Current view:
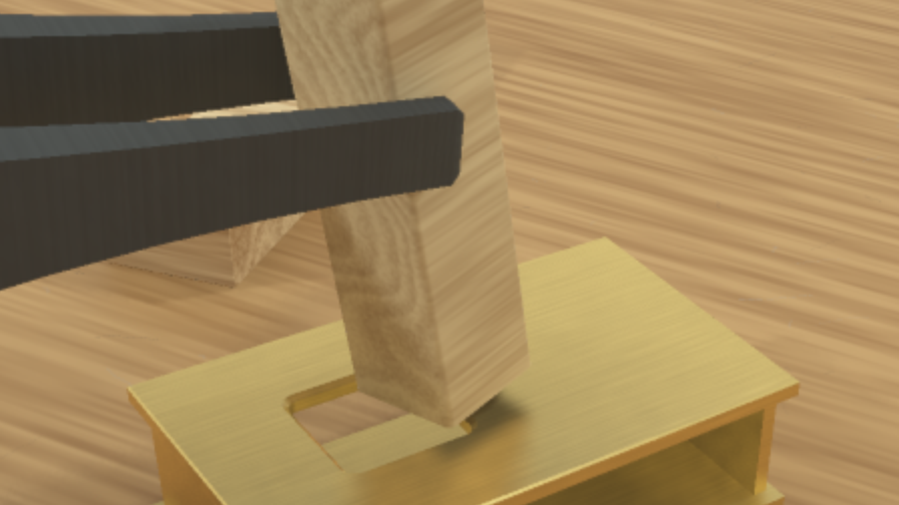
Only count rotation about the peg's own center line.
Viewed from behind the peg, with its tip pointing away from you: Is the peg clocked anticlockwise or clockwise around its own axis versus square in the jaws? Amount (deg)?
Anticlockwise, 24°
